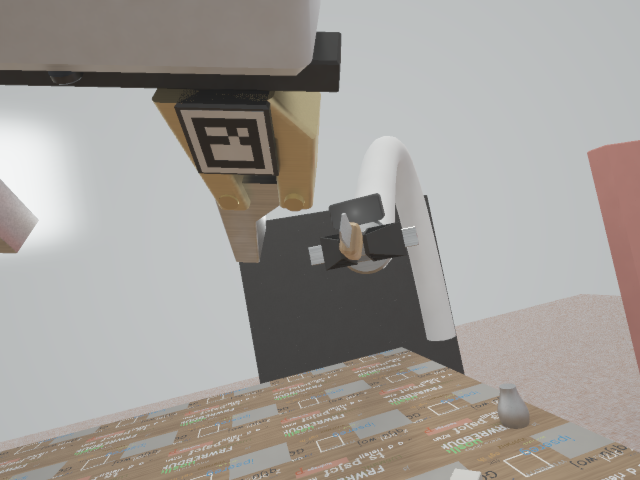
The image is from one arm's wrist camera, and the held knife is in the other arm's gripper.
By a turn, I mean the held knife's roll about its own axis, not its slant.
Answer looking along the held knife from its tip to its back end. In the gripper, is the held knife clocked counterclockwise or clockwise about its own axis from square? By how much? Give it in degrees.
18° clockwise
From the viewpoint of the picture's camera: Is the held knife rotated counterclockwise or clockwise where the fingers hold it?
clockwise
